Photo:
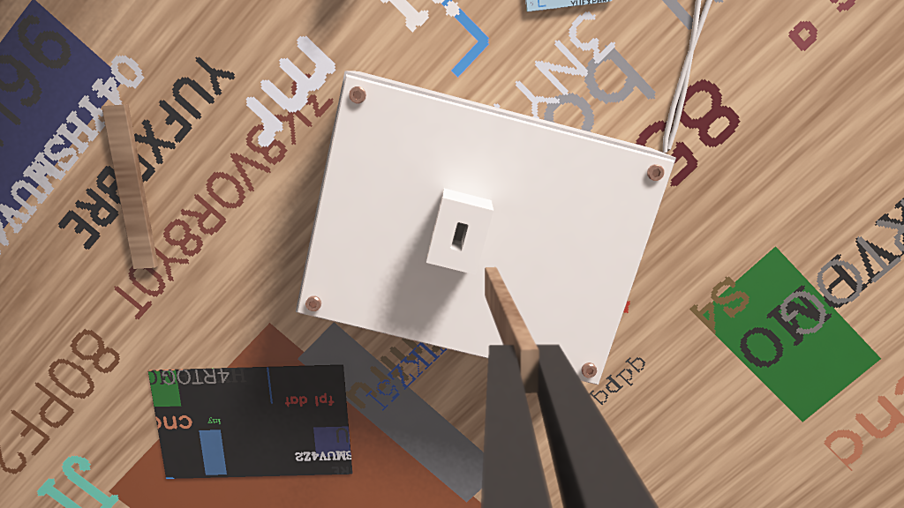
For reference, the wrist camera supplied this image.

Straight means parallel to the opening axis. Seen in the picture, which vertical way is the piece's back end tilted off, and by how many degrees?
Up, 2°

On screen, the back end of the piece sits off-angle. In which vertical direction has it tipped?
Up

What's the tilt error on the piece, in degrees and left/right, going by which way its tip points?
4° left

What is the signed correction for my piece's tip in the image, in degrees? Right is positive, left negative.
4°

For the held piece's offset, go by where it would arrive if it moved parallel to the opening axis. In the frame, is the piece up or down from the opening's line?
It's down from the line in the frame.

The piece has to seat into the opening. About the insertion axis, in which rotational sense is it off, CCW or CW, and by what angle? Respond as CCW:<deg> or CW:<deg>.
CCW:15
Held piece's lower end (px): (490,282)
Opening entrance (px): (459,236)
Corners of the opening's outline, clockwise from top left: (457,221), (468,224), (461,251), (450,248)
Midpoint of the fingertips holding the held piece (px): (522,358)
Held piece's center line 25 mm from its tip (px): (502,308)
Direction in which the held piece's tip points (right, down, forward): [-0.06, -0.23, 0.97]
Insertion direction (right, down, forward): [0.01, -0.26, 0.97]
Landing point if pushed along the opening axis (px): (487,257)
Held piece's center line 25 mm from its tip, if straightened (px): (495,311)
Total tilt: 5 degrees
